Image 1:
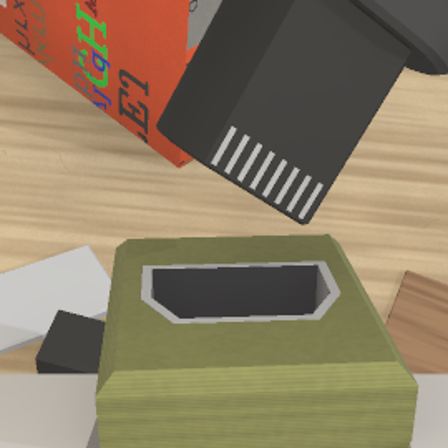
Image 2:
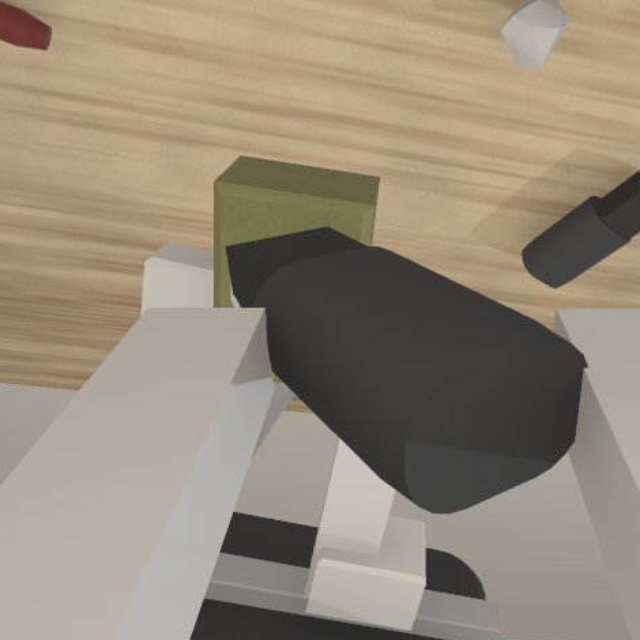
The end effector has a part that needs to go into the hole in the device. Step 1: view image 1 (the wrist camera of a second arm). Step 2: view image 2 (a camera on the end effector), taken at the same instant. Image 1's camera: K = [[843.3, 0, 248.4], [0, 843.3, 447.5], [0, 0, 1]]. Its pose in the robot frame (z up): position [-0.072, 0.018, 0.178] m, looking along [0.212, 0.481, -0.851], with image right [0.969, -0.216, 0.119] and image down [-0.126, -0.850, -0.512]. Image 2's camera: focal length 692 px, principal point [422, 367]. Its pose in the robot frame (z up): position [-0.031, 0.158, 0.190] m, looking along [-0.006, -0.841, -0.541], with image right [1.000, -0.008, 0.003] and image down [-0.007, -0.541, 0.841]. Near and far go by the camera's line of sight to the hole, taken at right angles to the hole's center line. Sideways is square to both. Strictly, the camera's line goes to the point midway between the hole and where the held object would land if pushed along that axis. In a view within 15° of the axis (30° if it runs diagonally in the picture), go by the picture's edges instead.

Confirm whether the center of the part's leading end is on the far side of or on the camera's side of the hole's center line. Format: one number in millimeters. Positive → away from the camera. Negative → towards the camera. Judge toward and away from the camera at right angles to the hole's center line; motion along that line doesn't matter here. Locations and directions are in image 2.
-7.3
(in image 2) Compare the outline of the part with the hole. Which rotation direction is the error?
Counterclockwise
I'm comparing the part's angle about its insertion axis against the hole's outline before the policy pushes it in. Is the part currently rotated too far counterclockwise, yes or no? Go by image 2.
Yes.
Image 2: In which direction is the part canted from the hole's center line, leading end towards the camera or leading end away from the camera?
away
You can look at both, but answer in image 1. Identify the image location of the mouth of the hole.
[240, 290]
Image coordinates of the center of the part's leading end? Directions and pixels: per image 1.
[237, 182]
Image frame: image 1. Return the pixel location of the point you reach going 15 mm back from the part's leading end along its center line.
[323, 33]
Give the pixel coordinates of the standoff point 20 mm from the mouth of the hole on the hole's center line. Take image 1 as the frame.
[240, 53]
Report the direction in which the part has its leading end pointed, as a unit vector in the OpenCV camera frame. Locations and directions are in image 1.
[-0.52, 0.80, 0.29]
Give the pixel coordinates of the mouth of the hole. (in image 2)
[286, 298]
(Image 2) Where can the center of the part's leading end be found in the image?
[282, 274]
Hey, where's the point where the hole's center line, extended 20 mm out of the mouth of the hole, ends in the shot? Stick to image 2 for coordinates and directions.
[262, 356]
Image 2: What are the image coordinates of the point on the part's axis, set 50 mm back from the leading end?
[486, 415]
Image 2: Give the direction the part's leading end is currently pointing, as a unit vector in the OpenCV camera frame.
[-0.54, -0.37, 0.75]
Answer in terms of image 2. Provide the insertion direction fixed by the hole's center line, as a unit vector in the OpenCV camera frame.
[0.00, -0.49, 0.87]
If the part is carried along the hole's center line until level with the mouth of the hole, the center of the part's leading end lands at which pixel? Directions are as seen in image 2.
[291, 256]
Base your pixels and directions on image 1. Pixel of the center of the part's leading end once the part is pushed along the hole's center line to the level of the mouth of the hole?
[238, 262]
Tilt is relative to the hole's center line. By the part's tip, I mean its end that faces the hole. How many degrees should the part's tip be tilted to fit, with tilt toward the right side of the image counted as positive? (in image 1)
31°
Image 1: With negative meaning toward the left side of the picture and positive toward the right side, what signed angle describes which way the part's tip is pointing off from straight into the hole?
-31°
